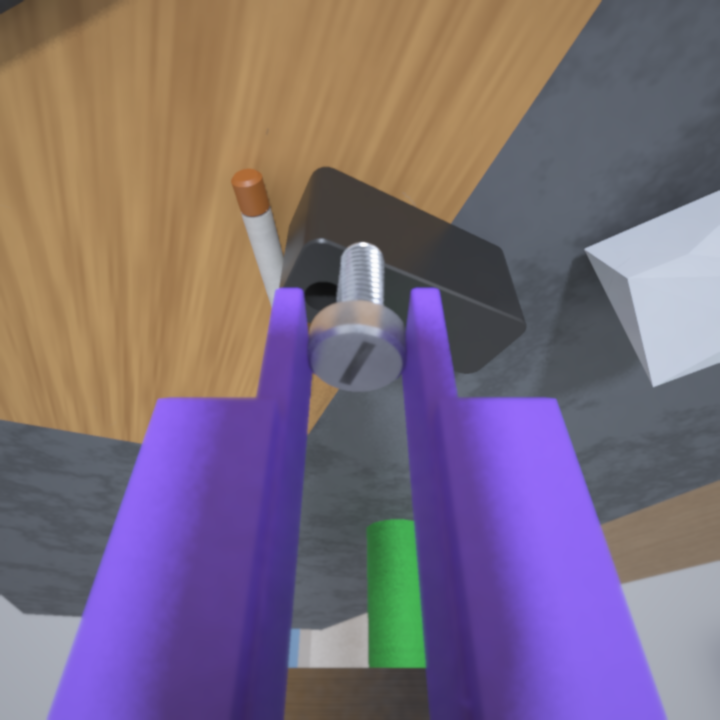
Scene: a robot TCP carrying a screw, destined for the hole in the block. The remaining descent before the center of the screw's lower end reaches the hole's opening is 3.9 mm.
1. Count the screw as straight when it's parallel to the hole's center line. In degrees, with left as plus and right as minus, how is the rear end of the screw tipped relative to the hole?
+2.6°

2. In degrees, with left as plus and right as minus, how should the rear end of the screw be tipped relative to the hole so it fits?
-2.6°

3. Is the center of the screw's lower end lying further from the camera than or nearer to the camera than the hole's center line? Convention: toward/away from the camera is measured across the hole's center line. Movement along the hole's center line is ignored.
Nearer

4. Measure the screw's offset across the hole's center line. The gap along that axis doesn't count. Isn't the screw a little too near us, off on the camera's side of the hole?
Yes

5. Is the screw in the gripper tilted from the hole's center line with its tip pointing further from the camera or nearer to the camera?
Further
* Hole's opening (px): [324, 296]
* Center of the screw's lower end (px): [362, 259]
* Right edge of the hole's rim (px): [344, 297]
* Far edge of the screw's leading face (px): [361, 276]
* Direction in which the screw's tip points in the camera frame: [0.05, -0.77, 0.64]
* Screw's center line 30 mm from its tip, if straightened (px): [363, 360]
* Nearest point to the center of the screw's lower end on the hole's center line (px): [323, 307]
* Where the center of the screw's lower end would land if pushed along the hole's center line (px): [362, 249]
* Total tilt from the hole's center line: 3.5 deg
